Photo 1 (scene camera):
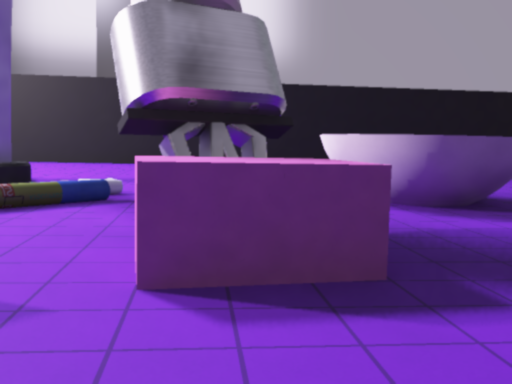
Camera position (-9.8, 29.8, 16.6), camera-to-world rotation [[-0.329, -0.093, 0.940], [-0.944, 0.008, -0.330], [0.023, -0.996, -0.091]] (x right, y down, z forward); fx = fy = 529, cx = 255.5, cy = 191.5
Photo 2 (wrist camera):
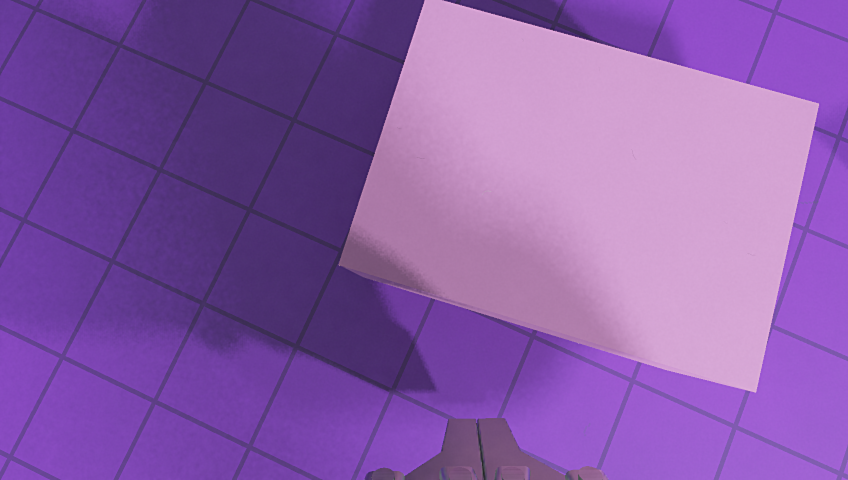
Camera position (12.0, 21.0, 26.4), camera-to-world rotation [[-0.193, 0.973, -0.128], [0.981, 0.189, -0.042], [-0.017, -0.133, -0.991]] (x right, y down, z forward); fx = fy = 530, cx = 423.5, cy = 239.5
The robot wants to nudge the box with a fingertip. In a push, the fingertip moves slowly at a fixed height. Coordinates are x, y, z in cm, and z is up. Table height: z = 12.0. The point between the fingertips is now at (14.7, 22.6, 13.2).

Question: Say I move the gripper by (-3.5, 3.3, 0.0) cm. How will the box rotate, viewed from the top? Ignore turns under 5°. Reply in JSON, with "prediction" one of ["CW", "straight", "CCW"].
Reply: {"prediction": "CCW"}

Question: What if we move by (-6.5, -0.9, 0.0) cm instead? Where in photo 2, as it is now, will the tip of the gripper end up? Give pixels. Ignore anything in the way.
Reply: (485, 171)
